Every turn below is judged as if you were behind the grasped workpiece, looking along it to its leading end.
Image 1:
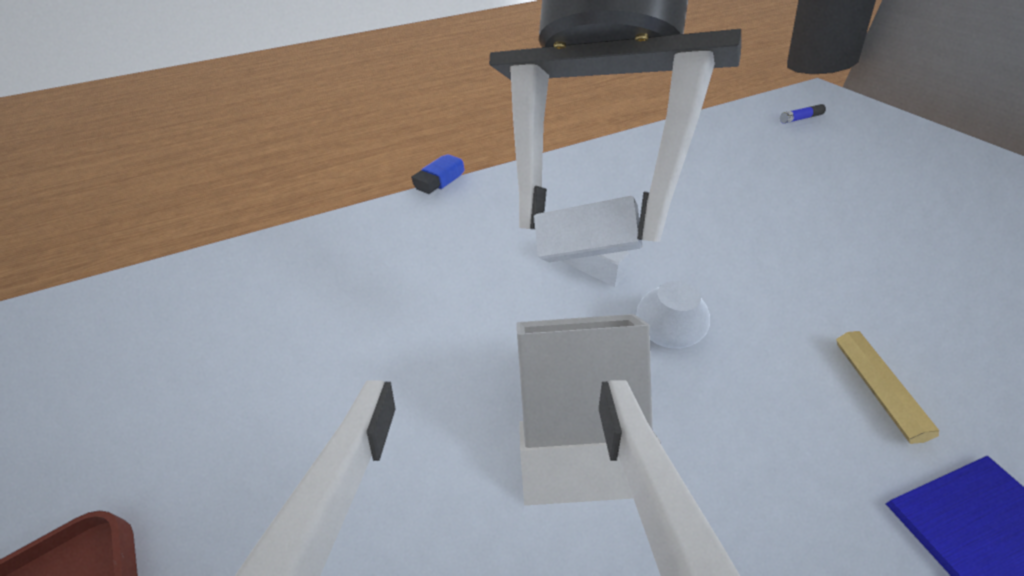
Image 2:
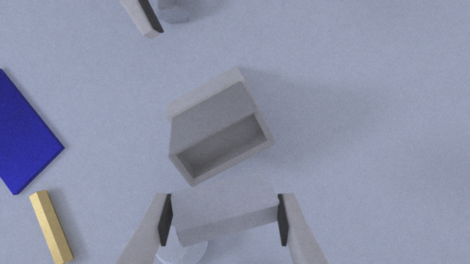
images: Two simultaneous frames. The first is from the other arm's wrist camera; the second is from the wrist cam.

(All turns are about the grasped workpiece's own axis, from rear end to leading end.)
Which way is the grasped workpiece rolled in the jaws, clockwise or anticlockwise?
anticlockwise

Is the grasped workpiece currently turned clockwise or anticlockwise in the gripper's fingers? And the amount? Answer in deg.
2.6 degrees anticlockwise
